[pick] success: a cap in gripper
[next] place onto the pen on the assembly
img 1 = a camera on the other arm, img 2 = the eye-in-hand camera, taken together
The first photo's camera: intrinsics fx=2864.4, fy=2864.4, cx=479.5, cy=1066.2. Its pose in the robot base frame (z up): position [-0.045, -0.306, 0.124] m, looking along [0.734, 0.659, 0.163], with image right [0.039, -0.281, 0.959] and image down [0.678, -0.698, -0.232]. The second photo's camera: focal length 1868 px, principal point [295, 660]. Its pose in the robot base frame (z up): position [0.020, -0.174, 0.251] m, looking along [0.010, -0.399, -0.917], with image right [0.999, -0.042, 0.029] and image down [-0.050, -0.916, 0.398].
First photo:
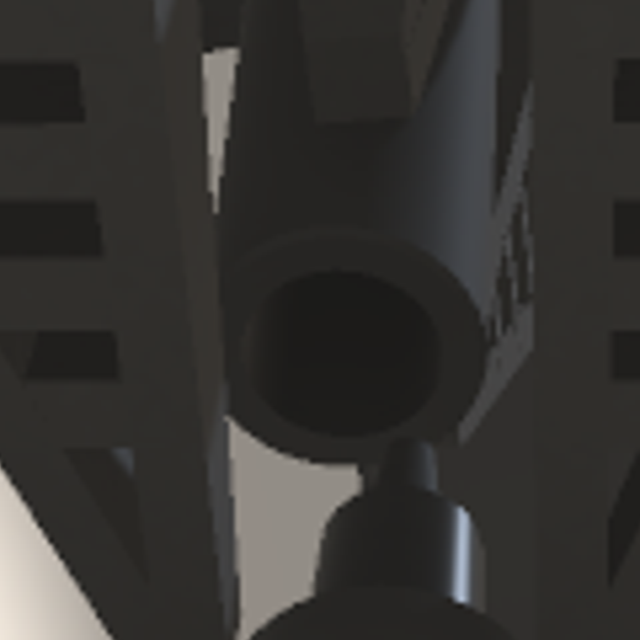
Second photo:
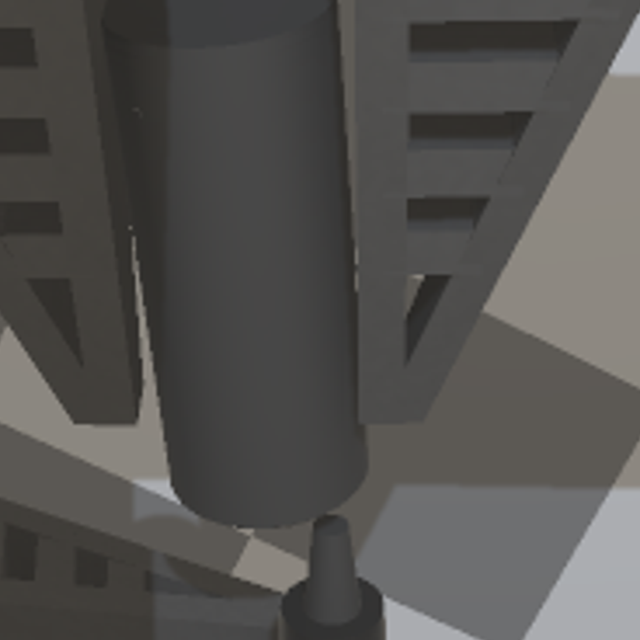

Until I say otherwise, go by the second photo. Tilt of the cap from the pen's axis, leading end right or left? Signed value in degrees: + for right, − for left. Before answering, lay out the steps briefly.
Leading end at [269, 471]
20 mm back along its center line: [235, 160]
If it were straight, that would be at [254, 160]
The difference has a component of 19.1 px left
At about 19.11 px/mm, that's 19.1 / 19.11 = 1.0 mm
Its back end leans asin(1.0 / 20) = 3° that way, so its leading end points right
So: +3

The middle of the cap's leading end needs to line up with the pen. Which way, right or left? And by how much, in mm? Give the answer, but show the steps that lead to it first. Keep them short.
Leading end at [269, 471], pen at [330, 525]
Gap along the axis ≈ 2.2 mm
Pushed straight on, it lands at [271, 501]
Its miss has a component of 58.8 px left
Scale that way ≈ 16.76 px/mm
Offset = 58.8 / 16.76 = 3.5 mm
So: right, 3.5 mm

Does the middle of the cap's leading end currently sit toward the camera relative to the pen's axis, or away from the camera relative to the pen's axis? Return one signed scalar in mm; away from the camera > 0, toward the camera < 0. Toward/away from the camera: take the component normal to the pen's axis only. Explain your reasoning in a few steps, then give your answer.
The second photo: leading end at [269, 471], pen at [330, 525]
The first photo: leading end at [342, 356], pen at [408, 458]
Let g be the gap along the axis, d the offset away from the second photo's camera, and s the offset to the right in the second photo
s ≈ -3.5 mm
In the second photo it looks 3.2 mm out along the axis: 0.79 g + 0.61 d + 0.01 s = 3.2
In the first photo it looks -3.0 mm across the axis (right is positive): -0.99 d + 0.15 s = -3.0
Solving: g = 2.2 mm, d = 2.5 mm
So: +2.5
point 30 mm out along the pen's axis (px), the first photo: [439, 89]
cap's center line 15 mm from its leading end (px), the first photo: [360, 148]
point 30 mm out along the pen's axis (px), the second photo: [319, 33]
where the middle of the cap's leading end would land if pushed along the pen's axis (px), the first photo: [339, 387]

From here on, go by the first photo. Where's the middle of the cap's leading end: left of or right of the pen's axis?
left

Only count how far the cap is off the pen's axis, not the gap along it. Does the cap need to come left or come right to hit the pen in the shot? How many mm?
Right, 3.1 mm
